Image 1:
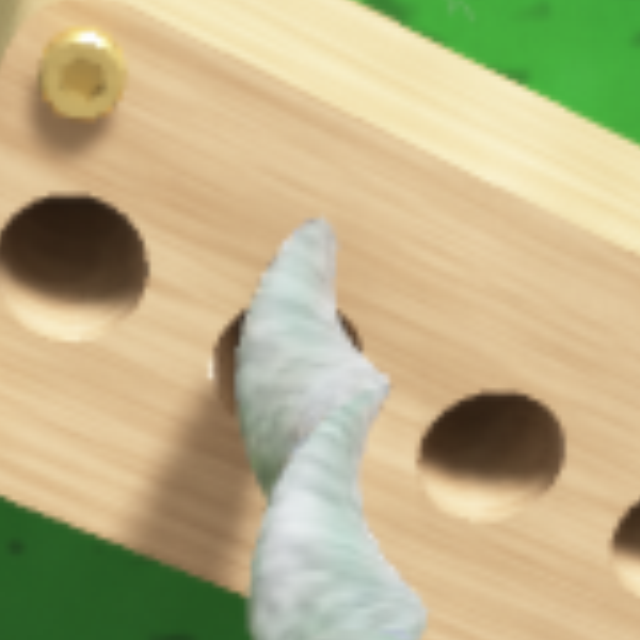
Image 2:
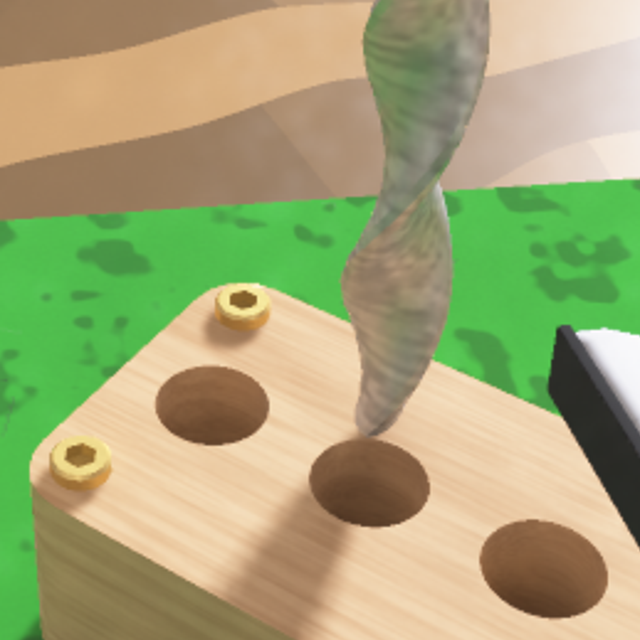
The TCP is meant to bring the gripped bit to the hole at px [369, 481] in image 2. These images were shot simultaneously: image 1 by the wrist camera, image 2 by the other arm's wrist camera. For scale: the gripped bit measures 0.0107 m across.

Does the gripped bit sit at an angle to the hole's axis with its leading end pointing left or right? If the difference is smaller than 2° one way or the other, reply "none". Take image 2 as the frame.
none
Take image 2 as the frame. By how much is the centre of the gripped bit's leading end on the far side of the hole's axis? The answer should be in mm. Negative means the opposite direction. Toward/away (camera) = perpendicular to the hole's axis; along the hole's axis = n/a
8.5
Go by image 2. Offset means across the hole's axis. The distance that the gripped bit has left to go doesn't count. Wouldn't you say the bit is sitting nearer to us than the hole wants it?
No
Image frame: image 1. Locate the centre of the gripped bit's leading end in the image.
(300, 283)
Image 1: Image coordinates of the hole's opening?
(287, 365)
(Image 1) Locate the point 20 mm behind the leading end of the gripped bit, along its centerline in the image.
(315, 420)
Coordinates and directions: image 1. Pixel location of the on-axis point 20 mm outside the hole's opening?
(302, 503)
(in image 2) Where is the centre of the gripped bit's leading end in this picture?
(381, 401)
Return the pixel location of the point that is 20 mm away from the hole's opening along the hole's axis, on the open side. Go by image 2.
(388, 331)
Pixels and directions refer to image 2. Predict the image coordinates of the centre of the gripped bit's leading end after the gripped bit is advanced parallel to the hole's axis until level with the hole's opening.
(378, 423)
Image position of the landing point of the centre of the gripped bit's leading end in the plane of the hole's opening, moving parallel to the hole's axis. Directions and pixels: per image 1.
(298, 265)
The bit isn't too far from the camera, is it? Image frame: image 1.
No, it isn't.
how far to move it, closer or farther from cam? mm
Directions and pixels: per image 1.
farther, 8.3 mm
